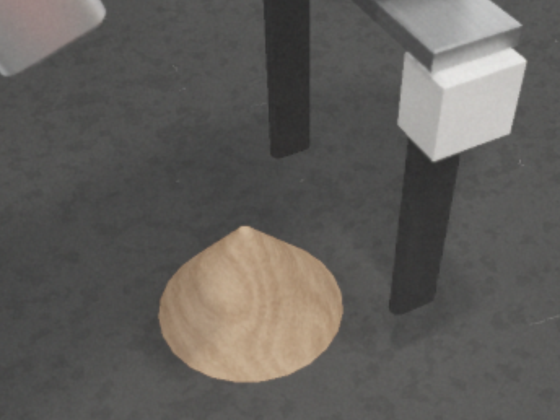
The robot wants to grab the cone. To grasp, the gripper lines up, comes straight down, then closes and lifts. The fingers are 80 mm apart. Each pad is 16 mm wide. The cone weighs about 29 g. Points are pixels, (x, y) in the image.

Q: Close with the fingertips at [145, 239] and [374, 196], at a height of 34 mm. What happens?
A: It slips out of the fingers as they lift.
